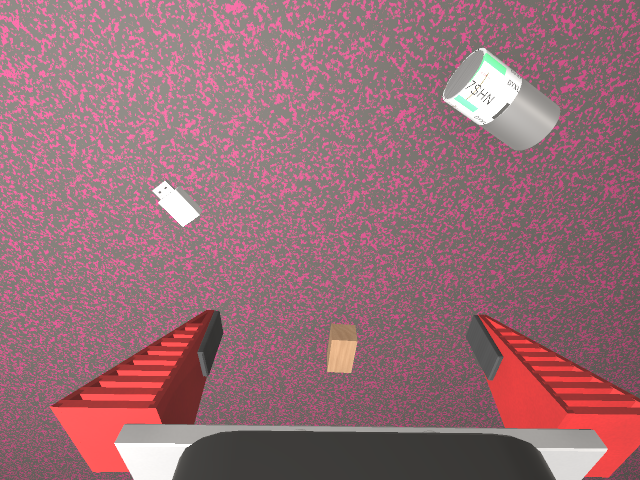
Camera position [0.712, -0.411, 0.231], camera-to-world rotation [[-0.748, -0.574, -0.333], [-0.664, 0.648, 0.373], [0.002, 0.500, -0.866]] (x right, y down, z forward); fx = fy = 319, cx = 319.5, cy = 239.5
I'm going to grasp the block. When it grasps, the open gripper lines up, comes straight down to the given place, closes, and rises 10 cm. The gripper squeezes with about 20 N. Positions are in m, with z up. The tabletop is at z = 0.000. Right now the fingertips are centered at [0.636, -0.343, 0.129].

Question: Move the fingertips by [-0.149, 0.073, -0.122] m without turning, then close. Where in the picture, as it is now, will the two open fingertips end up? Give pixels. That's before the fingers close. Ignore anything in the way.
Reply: [339, 346] and [446, 348]

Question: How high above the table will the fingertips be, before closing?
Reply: 0.007 m

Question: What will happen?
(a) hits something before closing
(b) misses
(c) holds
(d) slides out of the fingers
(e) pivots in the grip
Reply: a
